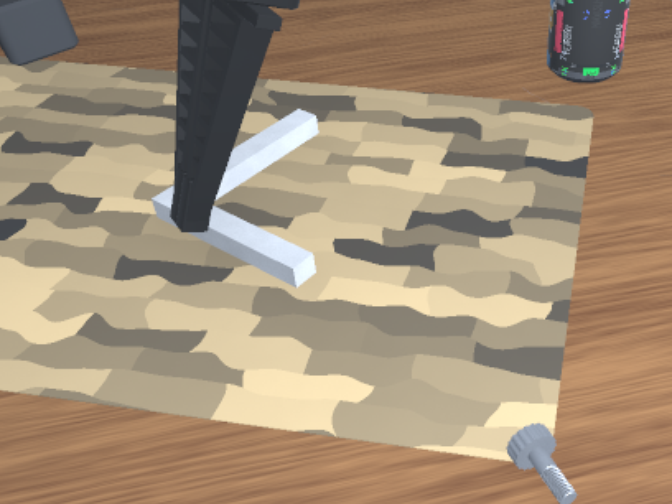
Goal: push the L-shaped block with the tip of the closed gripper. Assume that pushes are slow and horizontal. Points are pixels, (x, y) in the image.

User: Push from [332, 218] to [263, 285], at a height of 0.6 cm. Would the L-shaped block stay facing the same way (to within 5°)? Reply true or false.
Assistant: false
